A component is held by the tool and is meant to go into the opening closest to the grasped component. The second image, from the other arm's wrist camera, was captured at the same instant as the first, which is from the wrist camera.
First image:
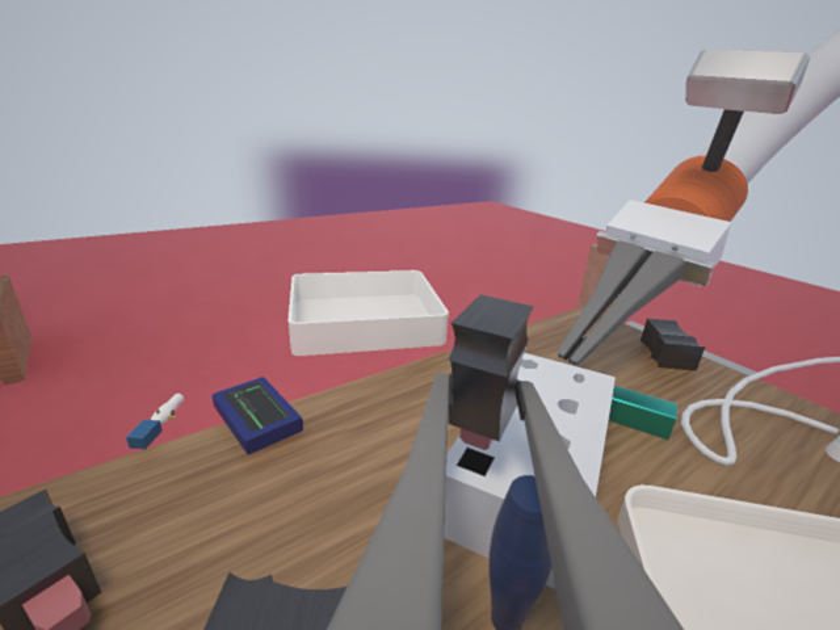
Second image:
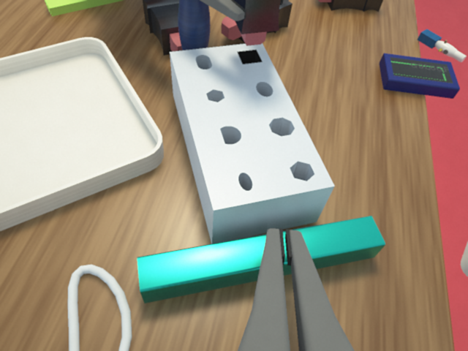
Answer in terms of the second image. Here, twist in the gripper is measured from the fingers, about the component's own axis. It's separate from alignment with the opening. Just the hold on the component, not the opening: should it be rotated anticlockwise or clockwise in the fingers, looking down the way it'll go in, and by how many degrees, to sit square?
Anticlockwise, 22°
